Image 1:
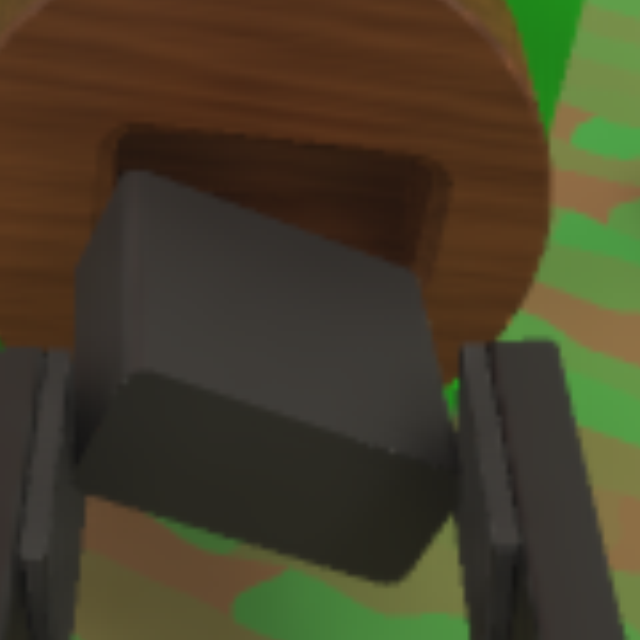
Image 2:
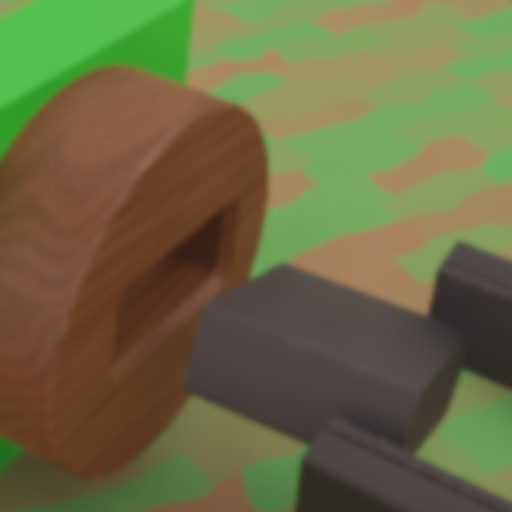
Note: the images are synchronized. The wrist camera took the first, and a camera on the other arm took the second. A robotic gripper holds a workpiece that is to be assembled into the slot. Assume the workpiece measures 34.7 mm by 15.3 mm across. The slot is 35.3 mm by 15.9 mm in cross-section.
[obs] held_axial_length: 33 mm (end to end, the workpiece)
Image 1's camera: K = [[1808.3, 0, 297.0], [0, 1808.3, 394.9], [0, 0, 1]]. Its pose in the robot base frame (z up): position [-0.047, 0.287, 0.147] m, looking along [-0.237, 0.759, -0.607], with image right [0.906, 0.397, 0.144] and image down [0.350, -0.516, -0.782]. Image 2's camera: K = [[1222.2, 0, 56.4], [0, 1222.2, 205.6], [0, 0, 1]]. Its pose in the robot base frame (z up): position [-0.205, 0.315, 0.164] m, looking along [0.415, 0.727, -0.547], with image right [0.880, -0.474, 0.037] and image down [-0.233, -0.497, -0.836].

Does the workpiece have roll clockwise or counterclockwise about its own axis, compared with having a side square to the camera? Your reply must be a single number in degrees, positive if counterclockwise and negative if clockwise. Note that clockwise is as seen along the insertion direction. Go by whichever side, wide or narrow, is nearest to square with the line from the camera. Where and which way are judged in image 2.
21

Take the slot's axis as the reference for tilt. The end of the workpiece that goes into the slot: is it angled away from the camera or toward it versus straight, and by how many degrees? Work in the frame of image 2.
Toward the camera, 3°

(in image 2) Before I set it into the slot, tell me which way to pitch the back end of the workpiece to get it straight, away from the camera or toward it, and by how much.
Toward the camera by 3°

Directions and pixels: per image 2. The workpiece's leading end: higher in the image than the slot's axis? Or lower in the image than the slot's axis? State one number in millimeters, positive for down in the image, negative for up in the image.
1

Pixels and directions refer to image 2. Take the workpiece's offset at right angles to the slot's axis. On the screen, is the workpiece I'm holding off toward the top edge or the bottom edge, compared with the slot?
bottom

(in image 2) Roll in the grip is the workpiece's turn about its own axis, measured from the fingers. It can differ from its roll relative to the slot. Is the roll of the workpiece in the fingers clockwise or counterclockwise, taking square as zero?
clockwise

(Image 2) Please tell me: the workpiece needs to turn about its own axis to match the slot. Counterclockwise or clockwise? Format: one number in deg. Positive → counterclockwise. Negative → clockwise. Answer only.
18

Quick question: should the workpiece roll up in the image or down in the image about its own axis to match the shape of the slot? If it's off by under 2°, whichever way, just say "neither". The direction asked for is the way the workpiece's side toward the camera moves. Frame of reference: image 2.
down

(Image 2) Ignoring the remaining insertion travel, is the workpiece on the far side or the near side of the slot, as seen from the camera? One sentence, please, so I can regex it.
It is on the near side.

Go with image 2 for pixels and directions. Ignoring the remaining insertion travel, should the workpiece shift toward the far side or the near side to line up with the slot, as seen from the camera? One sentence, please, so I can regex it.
It should shift toward the far side.
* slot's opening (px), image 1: [269, 216]
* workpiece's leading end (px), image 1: [249, 277]
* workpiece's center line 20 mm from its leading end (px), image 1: [262, 393]
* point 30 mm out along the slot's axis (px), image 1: [272, 379]
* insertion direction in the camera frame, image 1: [-0.02, -0.62, 0.79]
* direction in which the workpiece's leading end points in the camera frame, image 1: [-0.09, -0.62, 0.78]
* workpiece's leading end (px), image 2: [236, 323]
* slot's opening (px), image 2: [178, 287]
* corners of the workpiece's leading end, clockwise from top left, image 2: [205, 304], [285, 259], [263, 339], [181, 395]
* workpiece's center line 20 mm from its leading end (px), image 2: [352, 369]
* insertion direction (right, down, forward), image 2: [-0.80, -0.35, 0.48]
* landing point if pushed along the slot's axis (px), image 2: [171, 293]
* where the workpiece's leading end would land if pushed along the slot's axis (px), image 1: [248, 214]
